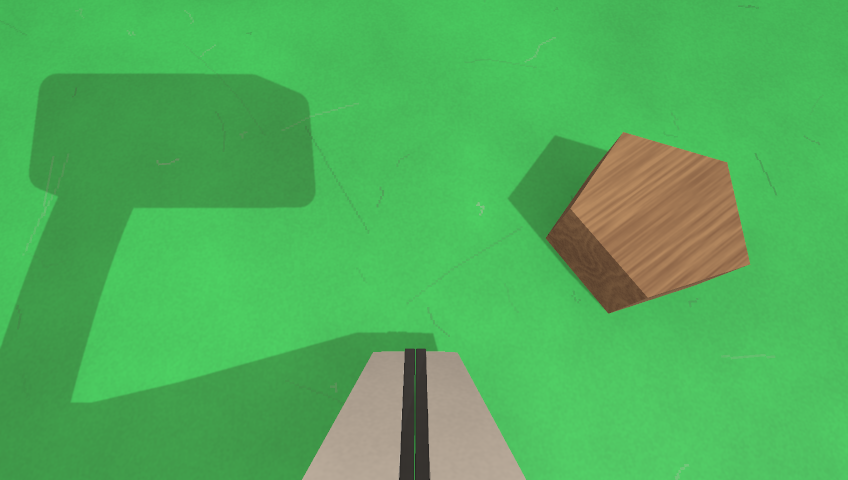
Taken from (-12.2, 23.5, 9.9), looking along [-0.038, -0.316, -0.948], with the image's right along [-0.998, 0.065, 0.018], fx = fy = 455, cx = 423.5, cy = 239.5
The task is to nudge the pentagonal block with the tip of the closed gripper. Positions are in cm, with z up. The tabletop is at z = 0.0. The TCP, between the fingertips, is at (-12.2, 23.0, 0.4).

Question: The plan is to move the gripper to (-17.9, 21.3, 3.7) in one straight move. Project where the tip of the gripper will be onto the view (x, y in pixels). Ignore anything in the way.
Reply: (789, 210)

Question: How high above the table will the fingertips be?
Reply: 3.7 cm

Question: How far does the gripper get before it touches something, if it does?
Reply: All the way
